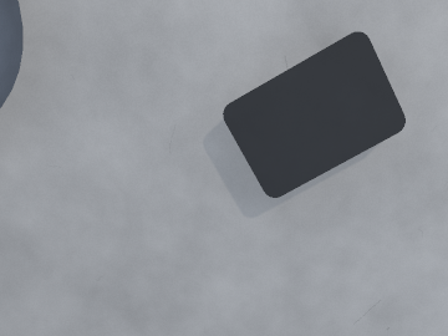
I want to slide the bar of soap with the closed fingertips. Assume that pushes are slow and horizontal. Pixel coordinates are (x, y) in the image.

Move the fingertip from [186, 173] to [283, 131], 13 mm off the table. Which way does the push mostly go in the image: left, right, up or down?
right

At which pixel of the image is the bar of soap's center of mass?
[314, 119]

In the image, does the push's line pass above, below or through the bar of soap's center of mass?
Through it

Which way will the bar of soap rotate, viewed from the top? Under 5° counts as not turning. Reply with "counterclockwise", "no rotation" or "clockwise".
no rotation
